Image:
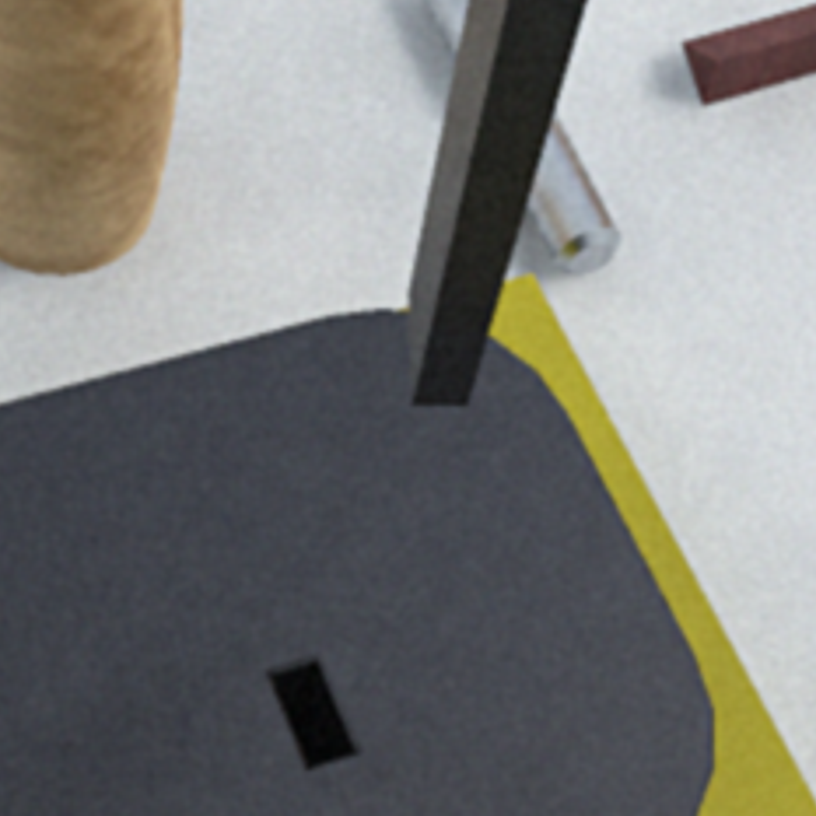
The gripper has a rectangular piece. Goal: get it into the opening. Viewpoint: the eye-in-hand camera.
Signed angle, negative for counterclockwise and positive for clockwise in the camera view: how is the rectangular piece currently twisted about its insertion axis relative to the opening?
19°
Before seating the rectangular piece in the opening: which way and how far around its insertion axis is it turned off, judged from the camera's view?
clockwise 19°
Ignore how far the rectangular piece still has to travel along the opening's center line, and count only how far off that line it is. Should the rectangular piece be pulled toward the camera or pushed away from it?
pulled
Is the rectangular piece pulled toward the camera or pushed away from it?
pushed
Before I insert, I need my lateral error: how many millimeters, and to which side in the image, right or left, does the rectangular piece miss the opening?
3 mm, right
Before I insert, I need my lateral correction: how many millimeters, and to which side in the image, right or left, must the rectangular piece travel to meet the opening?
3 mm, left
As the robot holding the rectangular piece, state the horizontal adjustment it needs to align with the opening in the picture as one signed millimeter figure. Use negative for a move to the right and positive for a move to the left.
+3 mm
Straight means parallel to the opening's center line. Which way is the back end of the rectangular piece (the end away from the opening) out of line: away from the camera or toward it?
Toward it
